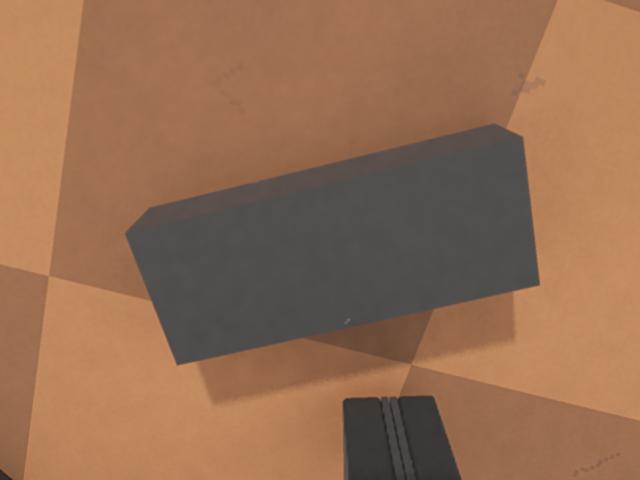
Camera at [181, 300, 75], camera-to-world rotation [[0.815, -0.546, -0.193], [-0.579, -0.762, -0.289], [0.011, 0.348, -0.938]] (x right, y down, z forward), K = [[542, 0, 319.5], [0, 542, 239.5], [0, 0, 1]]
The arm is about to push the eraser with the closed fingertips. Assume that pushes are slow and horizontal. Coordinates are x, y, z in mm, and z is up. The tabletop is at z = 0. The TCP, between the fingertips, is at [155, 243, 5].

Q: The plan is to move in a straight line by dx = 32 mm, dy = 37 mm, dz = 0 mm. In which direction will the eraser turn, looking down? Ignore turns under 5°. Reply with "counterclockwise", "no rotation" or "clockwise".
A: counterclockwise

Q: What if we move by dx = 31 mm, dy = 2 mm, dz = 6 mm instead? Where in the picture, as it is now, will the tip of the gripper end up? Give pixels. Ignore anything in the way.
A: [573, 362]
